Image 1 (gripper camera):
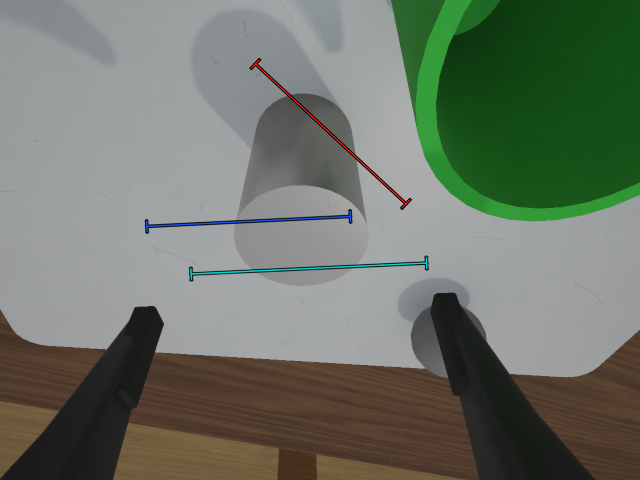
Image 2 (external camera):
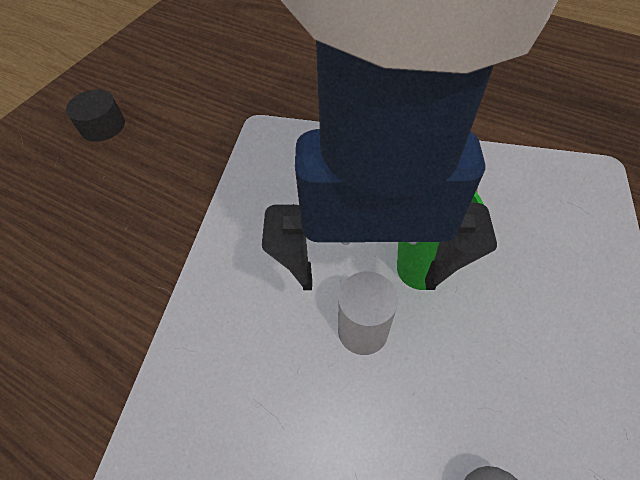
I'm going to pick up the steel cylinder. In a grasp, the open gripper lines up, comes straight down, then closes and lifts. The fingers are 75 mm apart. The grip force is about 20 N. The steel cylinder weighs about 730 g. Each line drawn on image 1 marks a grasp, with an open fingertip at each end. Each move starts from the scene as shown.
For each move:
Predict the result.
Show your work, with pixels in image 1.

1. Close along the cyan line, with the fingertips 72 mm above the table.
Open fingertips: (191, 274) and (426, 263)
Way in: clear.
Between the pads: nothing. They close 6 mm short of it.
Answer: The fingers miss it, and close on air.

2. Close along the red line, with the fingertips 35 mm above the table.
Open fingertips: (255, 63) and (406, 203)
Way in: clear.
The fingers overlap it by 30 mm from their tips.
They meet a corner or a slope.
That's too steep for friction to hold.
Answer: It slips out as the fingers close.
